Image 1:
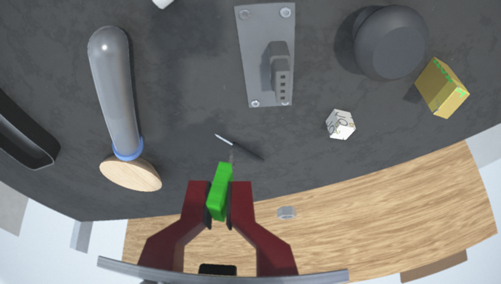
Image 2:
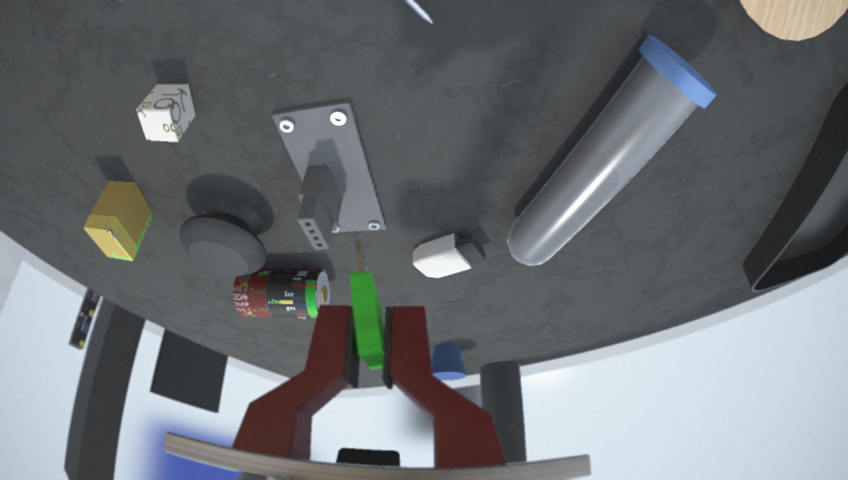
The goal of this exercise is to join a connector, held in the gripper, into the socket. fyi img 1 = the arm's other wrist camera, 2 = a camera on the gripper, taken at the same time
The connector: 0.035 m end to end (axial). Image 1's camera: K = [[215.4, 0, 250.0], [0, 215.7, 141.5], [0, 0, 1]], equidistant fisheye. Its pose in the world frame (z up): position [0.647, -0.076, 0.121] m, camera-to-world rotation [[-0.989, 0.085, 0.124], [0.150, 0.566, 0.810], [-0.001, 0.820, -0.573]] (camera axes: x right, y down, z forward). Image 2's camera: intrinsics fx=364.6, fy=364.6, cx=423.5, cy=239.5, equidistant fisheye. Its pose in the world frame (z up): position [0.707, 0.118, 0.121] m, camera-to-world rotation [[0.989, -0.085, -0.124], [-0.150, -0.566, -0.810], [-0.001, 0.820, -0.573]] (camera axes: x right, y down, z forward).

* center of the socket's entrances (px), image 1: (282, 88)
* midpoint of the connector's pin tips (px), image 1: (232, 156)
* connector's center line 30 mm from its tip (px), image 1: (218, 204)
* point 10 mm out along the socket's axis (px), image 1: (284, 101)
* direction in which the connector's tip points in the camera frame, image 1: [0.18, -0.75, 0.63]
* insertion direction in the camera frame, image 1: [0.00, -0.82, 0.57]
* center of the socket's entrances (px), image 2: (313, 235)
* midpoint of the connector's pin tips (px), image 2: (361, 253)
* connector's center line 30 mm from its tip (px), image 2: (373, 344)
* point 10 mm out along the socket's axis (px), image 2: (309, 254)
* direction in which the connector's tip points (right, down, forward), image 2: [-0.18, -0.85, 0.49]
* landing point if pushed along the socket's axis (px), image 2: (369, 191)
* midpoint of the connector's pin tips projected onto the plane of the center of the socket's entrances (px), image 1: (234, 120)

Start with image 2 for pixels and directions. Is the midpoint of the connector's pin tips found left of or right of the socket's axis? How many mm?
right, 18.5 mm

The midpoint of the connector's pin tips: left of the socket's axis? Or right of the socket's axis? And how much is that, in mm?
right, 18.5 mm

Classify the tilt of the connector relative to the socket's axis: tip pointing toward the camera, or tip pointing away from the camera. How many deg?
toward, 2 deg

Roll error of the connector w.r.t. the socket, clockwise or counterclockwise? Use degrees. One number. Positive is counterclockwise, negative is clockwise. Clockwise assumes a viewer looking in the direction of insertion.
-5

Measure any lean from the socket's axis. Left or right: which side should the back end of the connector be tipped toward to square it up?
Left

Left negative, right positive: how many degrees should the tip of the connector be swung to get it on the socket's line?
12°

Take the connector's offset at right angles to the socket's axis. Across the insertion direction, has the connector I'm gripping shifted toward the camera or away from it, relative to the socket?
It has shifted toward the camera.
